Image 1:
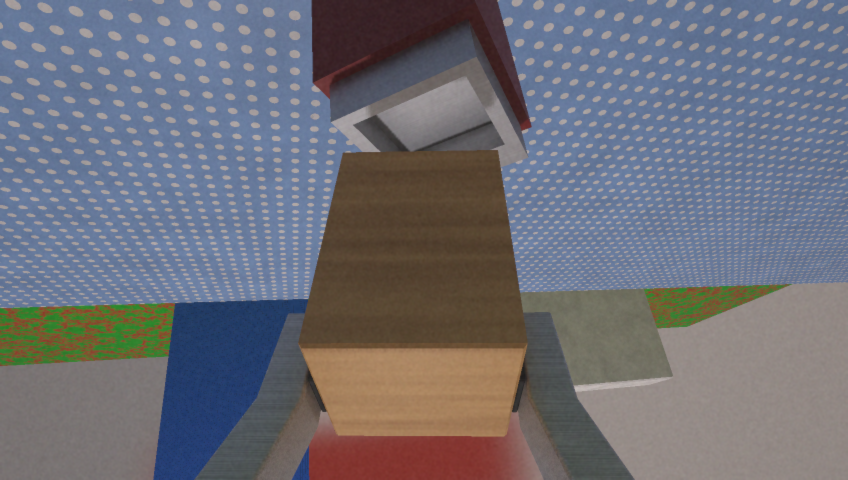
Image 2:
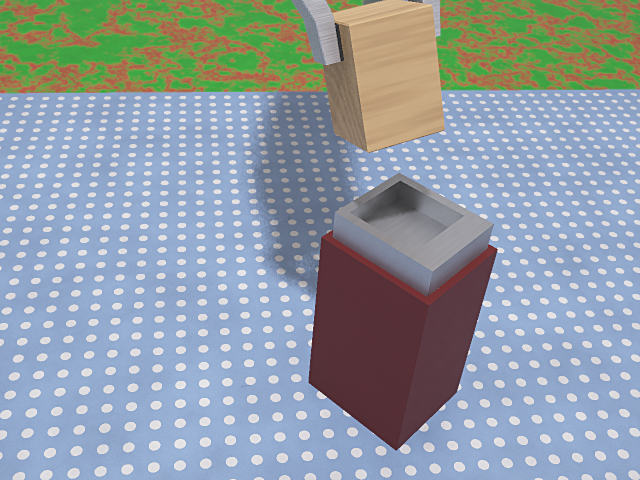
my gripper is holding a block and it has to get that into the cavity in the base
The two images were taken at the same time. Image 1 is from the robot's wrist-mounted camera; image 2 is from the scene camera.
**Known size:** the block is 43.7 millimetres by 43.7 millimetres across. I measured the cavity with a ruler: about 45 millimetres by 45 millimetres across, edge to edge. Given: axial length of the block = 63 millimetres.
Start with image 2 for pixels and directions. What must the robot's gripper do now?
Tilt the block's back end 16° right and 12° closer to the camera, pivoting on its leading end. Twist it 25° counterclockwise, as seen from its back end. Move the block 17.2 mm right and 11.3 mm closer to the camera. Then push it straight in.
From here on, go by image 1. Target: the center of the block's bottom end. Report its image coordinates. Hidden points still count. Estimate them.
x=422, y=207
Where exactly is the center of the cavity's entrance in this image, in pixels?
x=433, y=135
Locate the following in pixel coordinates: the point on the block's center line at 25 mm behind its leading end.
x=421, y=267
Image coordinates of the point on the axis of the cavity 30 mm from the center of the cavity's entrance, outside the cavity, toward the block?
x=443, y=201
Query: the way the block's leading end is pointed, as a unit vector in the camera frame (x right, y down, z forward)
[0.02, -0.72, 0.70]
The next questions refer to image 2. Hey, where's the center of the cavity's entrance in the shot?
x=407, y=214
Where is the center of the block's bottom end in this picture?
x=387, y=132
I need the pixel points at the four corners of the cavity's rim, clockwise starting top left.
x=349, y=212, x=400, y=180, x=464, y=215, x=415, y=251
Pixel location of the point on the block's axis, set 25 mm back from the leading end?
x=381, y=86
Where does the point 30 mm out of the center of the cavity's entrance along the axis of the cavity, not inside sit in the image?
x=415, y=168
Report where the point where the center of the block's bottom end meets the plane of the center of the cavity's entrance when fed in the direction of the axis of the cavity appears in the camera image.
x=378, y=197
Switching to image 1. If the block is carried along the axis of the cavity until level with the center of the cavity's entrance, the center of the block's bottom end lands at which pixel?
x=409, y=104
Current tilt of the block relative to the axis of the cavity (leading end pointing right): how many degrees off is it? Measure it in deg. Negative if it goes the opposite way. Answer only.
6
